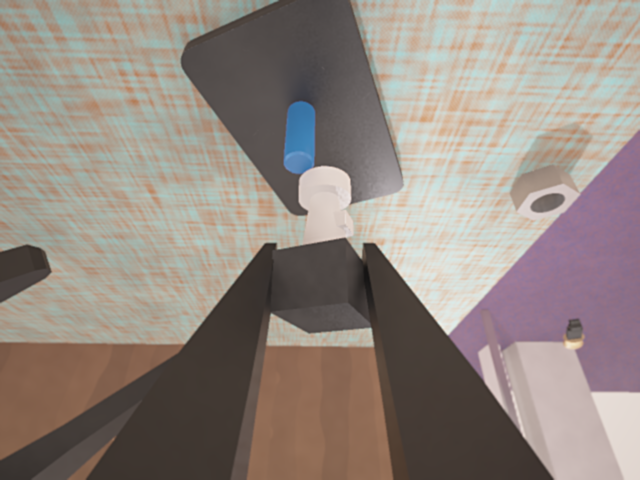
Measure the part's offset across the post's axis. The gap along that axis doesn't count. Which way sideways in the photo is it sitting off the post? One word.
right
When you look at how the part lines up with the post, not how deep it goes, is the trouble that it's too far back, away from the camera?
Yes
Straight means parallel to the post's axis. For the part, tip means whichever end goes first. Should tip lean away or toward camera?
away
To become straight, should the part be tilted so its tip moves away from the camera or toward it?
It should be tilted so its tip moves away from the camera.
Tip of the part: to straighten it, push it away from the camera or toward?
Away
